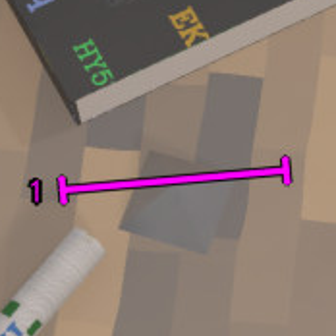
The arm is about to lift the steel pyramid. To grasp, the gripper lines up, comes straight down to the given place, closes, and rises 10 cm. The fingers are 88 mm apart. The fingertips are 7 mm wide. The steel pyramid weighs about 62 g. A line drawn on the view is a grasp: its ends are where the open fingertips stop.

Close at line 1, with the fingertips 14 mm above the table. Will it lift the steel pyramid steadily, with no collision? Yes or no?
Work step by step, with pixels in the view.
Open fingertips: [62, 190] and [286, 170]
Way in: clear.
The fingers overlap it by 2 mm from their tips.
They meet a corner or a slope.
That's too steep for friction to hold.
Answer: No
